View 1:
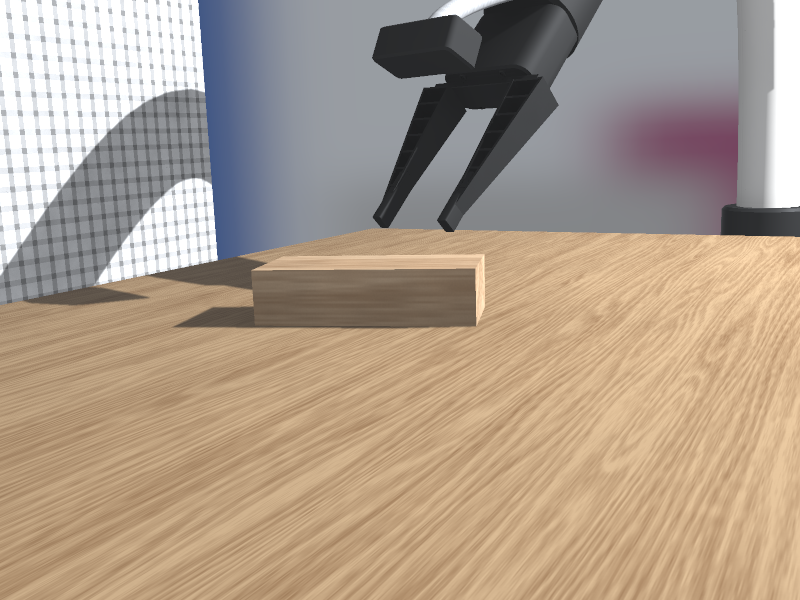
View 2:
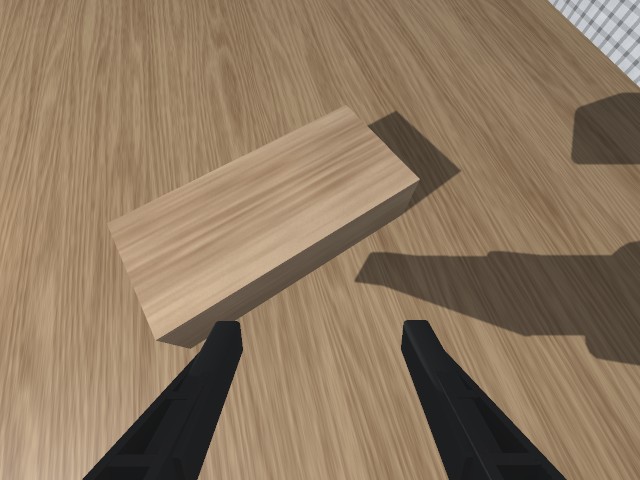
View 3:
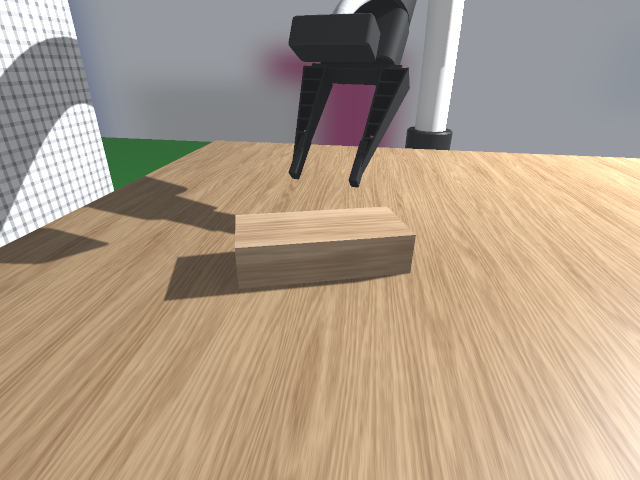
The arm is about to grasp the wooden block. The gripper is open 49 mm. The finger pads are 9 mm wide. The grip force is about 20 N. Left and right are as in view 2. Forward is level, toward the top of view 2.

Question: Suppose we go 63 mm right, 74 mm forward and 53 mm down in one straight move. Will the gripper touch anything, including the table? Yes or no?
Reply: Yes
